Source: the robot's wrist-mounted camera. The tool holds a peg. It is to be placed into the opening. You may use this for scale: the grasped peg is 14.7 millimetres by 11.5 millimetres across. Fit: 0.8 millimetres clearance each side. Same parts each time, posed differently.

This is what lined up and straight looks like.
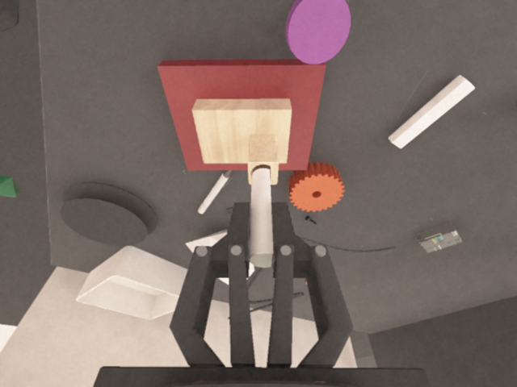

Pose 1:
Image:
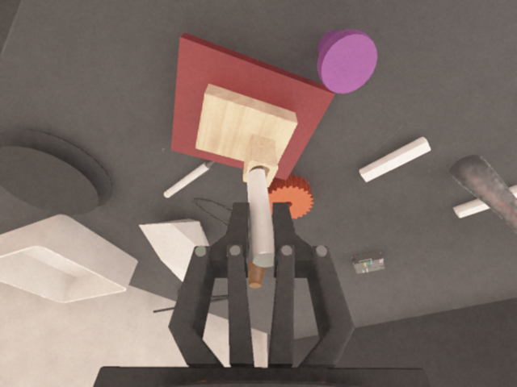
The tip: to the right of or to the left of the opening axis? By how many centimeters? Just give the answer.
0.14 cm left
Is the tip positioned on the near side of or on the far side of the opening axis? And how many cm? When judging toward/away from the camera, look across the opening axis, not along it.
0.39 cm to the near side
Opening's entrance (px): (260, 174)

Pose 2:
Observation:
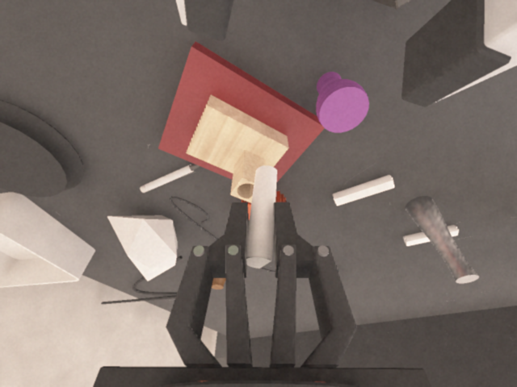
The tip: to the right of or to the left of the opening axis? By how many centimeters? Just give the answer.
1.28 cm right
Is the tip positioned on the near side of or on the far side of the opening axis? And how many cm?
2.19 cm to the near side
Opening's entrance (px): (248, 191)

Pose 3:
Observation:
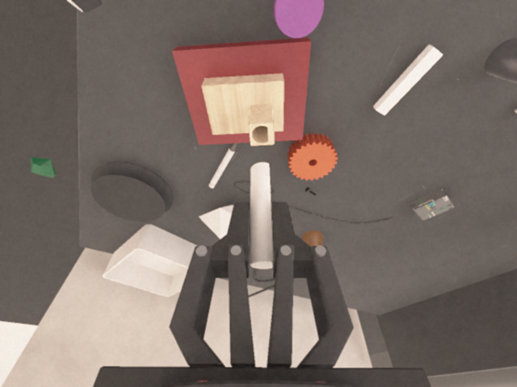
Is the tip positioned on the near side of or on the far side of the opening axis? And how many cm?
0.52 cm to the near side
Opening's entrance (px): (261, 134)

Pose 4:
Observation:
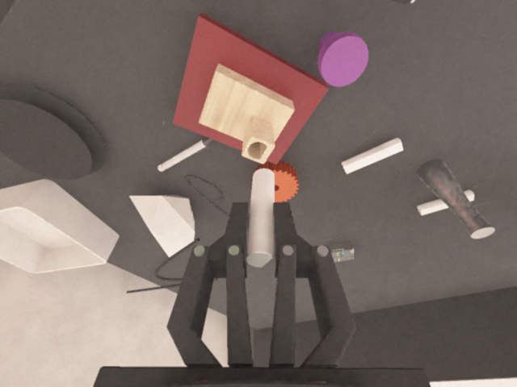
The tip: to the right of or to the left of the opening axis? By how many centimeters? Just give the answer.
0.43 cm right
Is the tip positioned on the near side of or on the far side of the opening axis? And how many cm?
0.33 cm to the near side
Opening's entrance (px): (258, 151)
